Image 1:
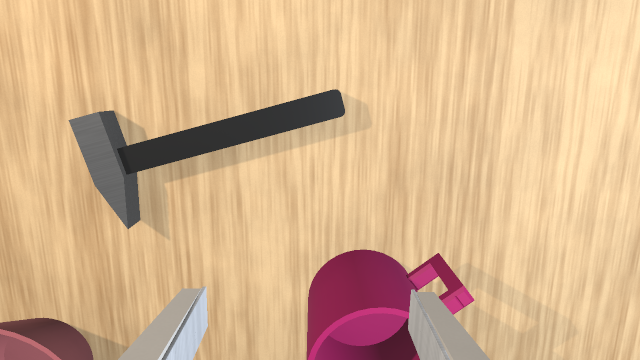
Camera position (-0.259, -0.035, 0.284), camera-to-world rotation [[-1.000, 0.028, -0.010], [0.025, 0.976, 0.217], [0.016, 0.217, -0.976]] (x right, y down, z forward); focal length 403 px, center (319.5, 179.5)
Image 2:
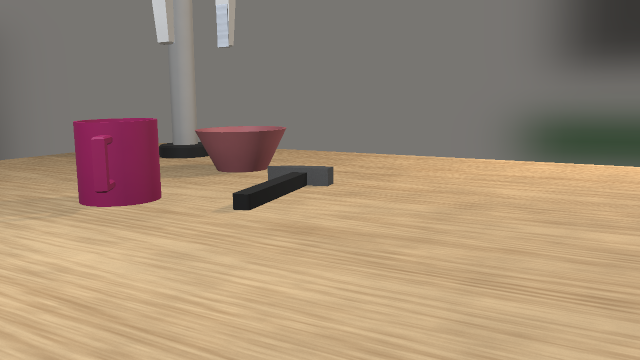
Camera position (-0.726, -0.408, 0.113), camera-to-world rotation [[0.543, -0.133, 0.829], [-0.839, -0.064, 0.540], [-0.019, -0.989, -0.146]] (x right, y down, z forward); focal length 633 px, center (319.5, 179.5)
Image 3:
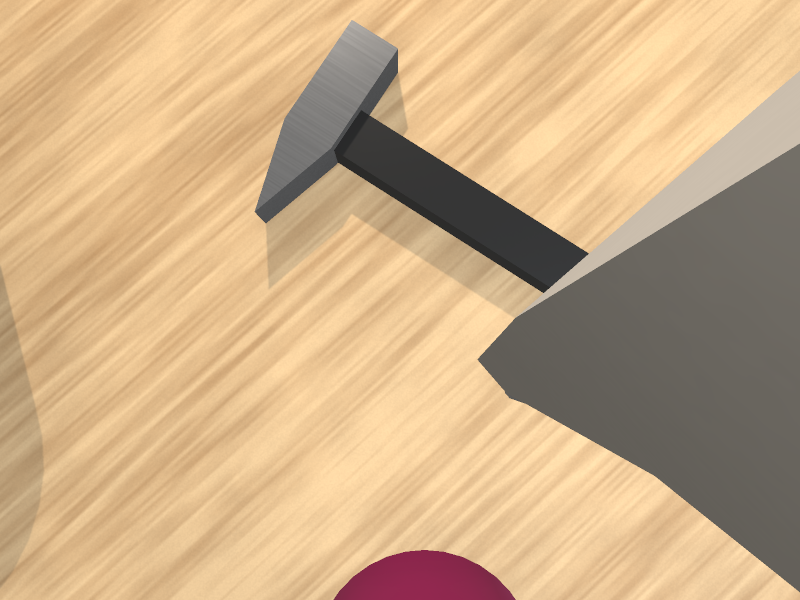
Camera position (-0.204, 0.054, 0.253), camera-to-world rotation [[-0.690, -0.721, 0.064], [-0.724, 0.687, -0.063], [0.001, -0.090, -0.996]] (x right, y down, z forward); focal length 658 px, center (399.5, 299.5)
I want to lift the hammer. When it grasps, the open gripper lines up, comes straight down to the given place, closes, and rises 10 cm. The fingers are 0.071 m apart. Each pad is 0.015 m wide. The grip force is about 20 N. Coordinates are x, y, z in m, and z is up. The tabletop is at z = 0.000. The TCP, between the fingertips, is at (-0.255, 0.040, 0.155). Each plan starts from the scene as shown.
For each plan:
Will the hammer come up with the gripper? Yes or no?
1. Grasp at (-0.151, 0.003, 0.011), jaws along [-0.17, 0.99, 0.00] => Yes
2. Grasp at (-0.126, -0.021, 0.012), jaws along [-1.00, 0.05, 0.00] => Yes
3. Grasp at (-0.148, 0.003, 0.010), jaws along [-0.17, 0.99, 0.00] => Yes
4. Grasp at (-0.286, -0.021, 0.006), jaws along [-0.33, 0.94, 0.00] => No
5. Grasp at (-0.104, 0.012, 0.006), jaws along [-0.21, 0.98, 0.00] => No
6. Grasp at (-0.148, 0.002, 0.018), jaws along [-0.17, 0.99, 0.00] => No
